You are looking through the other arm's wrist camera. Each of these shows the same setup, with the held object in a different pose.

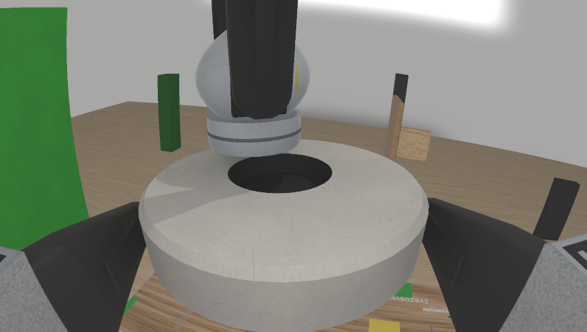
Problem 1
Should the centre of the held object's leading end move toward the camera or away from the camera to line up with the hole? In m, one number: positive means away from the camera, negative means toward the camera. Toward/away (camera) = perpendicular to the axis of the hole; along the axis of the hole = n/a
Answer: -0.012
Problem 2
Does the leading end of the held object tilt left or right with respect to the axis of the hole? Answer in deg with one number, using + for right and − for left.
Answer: 0
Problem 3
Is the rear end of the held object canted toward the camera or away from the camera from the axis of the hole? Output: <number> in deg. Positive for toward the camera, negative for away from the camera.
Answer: 0
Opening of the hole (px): (279, 170)

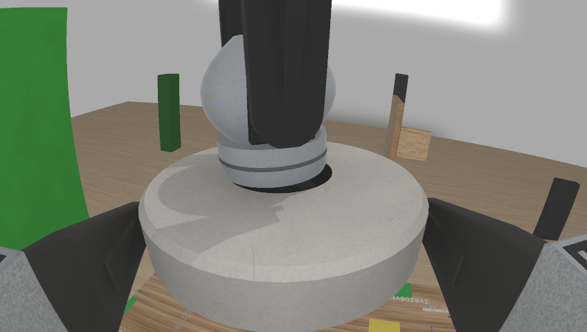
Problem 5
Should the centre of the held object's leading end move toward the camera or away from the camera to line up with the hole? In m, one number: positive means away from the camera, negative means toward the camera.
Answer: 0.002
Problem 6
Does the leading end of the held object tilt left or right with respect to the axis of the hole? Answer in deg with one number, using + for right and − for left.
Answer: 3
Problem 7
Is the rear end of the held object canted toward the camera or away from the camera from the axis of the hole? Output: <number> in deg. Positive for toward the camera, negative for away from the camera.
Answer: 1
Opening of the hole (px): (279, 170)

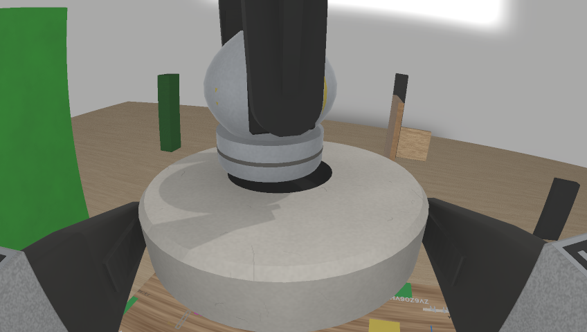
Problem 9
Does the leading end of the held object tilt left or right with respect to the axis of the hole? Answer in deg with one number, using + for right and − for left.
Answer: -1
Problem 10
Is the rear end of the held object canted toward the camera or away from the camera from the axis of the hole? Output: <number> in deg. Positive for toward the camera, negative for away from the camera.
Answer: 4
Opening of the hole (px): (279, 170)

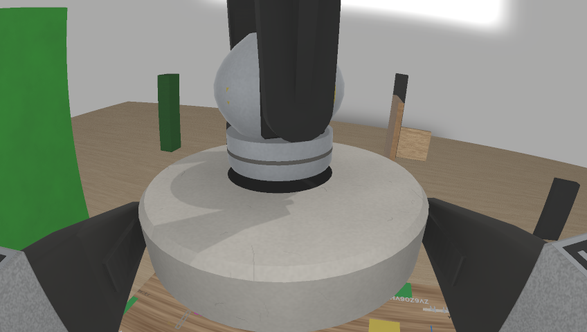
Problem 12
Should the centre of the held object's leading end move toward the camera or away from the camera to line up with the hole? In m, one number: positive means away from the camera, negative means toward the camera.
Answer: 0.000
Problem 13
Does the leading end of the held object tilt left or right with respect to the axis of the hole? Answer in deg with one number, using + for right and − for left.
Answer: 0
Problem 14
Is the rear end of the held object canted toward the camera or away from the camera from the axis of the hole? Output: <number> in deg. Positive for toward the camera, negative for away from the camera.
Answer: 0
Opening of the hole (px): (279, 170)
